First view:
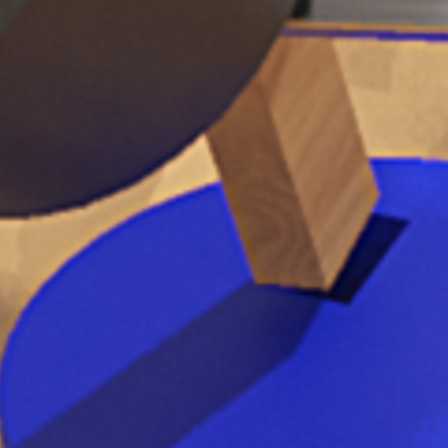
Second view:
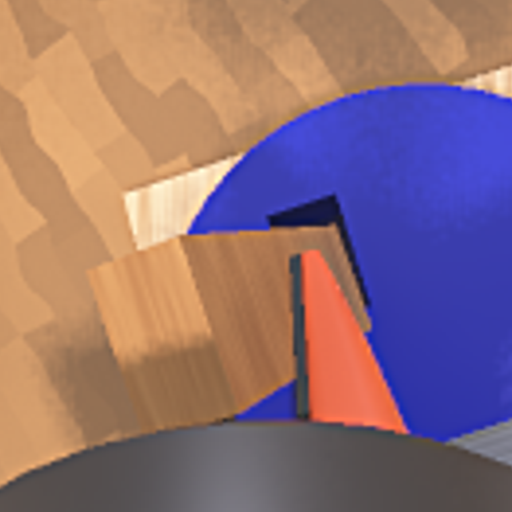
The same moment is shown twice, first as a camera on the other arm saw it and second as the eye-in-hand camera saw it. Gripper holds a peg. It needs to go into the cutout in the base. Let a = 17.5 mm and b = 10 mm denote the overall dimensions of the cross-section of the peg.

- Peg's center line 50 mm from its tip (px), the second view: (232, 317)
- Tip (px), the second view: (325, 287)
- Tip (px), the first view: (317, 238)

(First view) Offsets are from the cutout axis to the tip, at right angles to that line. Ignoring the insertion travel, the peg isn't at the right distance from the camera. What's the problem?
It's too close to the camera.

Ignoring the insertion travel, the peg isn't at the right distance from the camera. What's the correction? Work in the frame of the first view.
Move it farther from the camera.
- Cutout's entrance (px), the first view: (335, 252)
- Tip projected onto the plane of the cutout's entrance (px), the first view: (319, 276)
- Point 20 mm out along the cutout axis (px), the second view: (301, 240)
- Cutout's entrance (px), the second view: (317, 260)
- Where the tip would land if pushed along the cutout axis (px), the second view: (329, 291)

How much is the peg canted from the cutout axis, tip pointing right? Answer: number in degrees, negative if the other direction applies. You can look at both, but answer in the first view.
12

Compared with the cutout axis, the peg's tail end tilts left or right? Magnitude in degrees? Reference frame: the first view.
Left, 12°
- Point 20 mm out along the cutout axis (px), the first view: (329, 118)
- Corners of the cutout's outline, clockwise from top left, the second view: (266, 216), (336, 193), (371, 305), (299, 328)
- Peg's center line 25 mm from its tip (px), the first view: (266, 80)

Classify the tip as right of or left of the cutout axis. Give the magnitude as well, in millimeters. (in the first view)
Left, 2.2 mm

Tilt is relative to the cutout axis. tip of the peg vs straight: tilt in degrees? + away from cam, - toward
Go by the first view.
+4°

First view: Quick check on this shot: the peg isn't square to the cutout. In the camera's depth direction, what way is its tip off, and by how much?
Away from the camera, 4°

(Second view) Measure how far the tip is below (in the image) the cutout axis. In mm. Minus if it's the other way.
5.3
